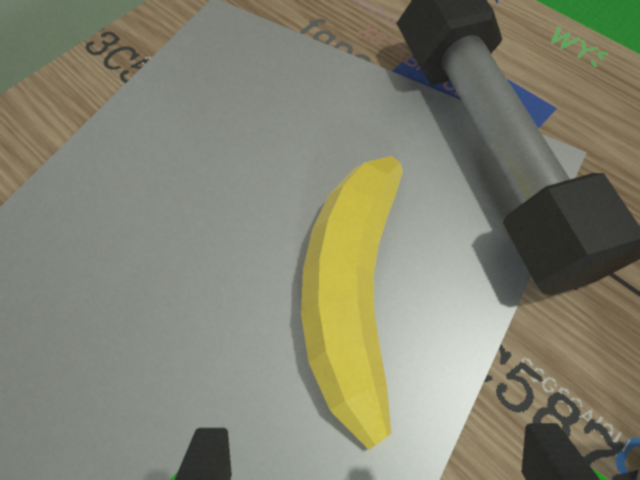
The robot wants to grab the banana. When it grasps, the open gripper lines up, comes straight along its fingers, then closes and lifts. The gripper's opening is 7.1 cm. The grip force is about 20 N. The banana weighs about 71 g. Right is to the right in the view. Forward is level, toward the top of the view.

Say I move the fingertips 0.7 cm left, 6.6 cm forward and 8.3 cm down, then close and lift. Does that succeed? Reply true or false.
true

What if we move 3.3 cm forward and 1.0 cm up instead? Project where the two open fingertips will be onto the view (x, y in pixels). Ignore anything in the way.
[233, 309] and [511, 304]

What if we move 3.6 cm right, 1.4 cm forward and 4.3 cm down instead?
[366, 411] and [578, 408]
